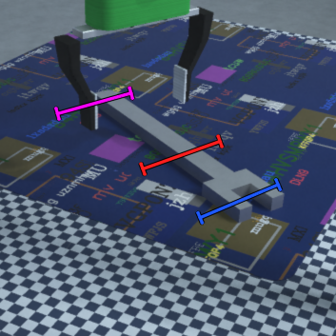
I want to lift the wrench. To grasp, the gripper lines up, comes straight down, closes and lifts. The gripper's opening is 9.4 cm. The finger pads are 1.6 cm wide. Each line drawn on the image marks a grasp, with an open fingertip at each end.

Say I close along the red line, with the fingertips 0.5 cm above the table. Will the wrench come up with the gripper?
Yes.
